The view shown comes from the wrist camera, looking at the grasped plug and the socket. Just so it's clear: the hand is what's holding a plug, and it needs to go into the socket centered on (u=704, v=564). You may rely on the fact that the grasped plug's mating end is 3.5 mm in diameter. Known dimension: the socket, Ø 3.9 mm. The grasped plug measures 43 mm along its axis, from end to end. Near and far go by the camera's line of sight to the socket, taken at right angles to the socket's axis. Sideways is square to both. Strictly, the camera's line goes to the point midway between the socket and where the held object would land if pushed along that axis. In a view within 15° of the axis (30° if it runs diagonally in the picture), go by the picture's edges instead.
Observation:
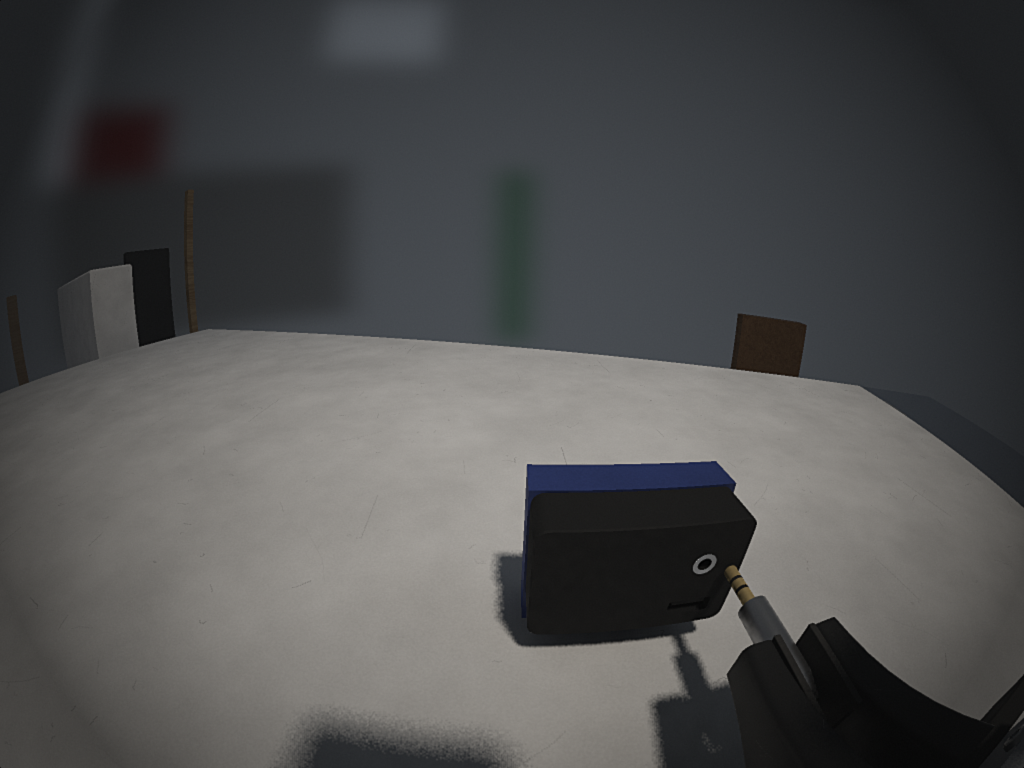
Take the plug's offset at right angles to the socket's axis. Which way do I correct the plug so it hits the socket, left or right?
left

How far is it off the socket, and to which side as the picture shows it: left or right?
4.6 mm to the right

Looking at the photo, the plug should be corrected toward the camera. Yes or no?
Yes

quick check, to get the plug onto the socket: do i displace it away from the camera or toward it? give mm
toward the camera, 6.3 mm
